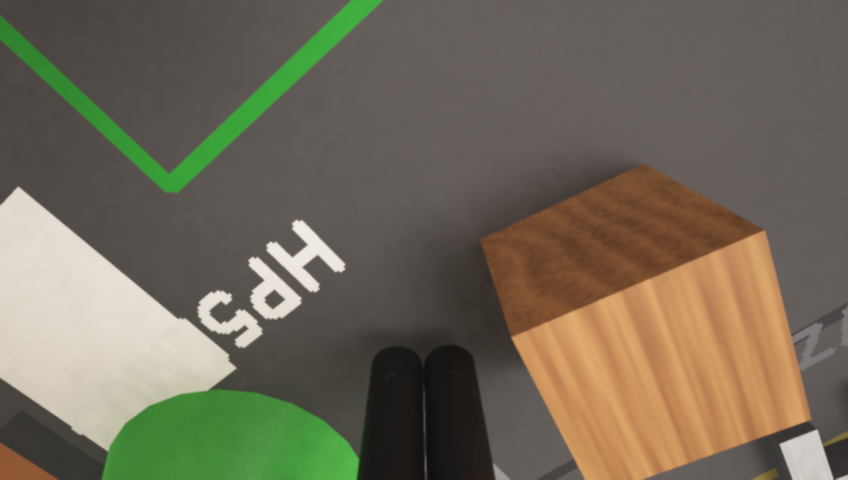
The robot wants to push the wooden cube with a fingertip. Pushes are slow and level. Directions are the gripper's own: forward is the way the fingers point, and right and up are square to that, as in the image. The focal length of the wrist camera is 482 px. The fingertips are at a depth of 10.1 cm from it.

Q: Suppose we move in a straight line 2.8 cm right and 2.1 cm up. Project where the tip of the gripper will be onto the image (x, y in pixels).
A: (568, 284)

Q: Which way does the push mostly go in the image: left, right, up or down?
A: right

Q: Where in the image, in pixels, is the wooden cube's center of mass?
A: (621, 316)

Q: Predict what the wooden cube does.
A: It slides, and turns clockwise by about 20° (seen from above).
